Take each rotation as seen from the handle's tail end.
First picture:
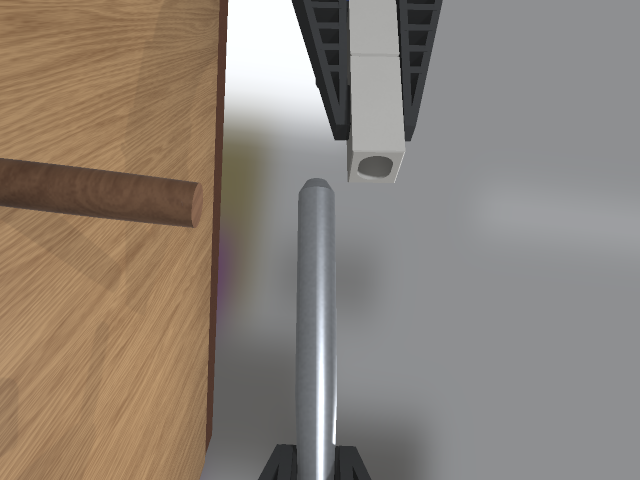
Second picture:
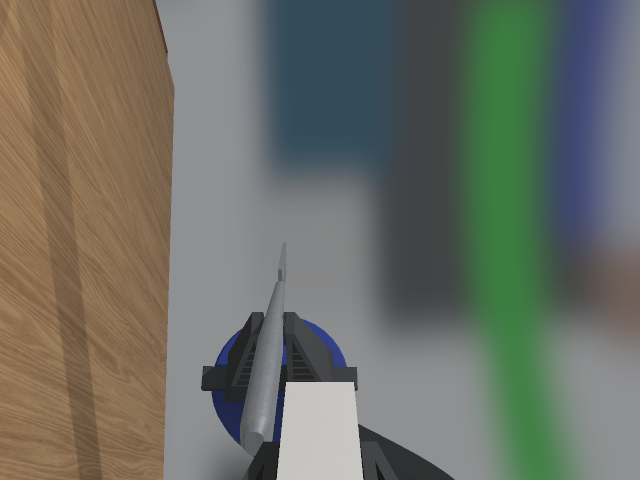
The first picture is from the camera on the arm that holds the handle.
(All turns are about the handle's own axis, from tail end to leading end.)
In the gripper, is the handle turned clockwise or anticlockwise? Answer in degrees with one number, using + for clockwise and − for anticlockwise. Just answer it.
0.0

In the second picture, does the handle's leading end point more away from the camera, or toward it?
Toward
